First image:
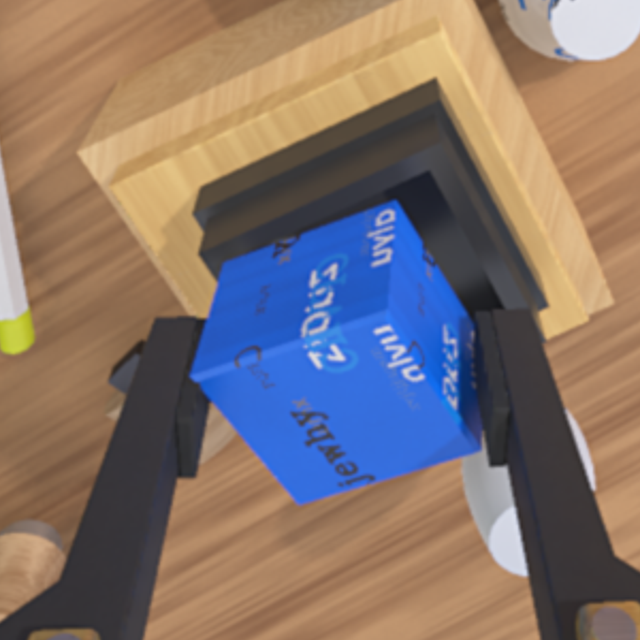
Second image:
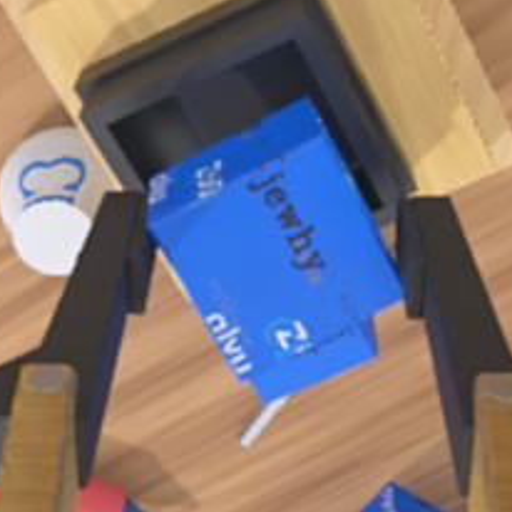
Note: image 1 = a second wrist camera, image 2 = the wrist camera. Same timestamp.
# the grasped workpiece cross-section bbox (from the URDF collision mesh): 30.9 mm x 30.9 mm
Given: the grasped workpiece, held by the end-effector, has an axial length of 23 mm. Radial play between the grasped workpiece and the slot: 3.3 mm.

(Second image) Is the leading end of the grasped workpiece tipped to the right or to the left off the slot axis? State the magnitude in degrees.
5° left
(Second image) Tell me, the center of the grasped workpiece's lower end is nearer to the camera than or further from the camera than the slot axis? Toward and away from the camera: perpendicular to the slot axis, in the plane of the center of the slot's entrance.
further
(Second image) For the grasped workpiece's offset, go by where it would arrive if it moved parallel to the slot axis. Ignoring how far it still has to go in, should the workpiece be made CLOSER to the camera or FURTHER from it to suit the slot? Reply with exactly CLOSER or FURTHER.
CLOSER
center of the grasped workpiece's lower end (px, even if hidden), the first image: (353, 294)
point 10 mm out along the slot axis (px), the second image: (245, 194)
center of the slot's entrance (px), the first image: (378, 299)
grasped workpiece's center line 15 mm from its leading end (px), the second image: (277, 242)
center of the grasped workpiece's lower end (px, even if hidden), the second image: (269, 208)
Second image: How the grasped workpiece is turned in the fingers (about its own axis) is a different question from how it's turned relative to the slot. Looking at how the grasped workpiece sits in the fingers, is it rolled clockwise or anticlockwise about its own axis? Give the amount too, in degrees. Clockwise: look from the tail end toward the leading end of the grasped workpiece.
28° anticlockwise
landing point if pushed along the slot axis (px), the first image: (353, 273)
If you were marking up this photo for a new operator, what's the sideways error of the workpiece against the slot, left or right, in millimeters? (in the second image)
Right, 4.3 mm
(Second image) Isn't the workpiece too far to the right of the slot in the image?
Yes
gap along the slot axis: 5.6 mm
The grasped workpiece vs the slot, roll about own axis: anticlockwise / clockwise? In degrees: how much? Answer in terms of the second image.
0°
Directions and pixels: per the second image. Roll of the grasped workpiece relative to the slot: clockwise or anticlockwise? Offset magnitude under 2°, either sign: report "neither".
neither
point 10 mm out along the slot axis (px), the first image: (379, 339)
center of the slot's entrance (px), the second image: (247, 166)
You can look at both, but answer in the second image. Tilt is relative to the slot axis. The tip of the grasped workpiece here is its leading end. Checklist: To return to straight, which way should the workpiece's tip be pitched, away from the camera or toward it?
The tip should be pitched 9° toward the camera.
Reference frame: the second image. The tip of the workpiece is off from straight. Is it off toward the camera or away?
away
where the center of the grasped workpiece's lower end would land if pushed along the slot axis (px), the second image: (270, 192)
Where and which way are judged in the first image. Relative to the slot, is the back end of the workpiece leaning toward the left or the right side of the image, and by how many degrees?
Toward the left side, 5 degrees
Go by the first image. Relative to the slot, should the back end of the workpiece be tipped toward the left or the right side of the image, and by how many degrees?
Toward the right side, 5 degrees
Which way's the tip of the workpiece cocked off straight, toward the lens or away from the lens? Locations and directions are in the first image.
Toward
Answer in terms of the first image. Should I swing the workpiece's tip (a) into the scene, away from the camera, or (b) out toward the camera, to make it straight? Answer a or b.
a
